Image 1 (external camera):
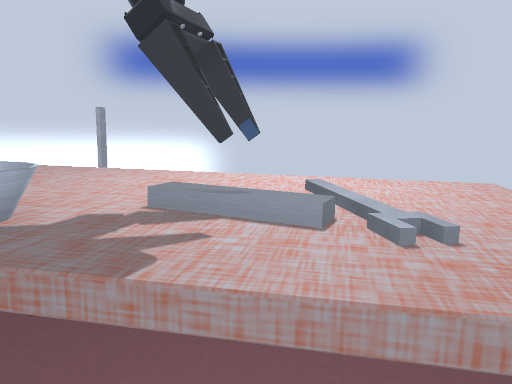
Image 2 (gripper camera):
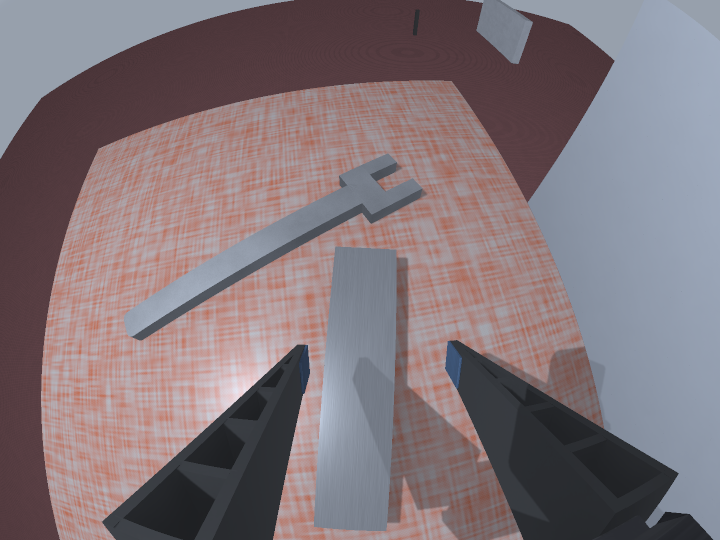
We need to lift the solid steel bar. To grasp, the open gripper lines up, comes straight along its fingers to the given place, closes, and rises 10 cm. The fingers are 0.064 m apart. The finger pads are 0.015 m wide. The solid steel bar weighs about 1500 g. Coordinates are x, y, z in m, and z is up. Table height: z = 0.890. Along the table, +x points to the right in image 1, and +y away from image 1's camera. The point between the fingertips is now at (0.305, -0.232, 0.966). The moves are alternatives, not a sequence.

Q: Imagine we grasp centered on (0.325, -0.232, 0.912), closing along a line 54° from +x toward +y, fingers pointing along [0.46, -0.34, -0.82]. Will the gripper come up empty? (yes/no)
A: yes

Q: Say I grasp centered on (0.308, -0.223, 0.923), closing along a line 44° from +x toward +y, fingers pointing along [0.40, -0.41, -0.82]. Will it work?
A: No.
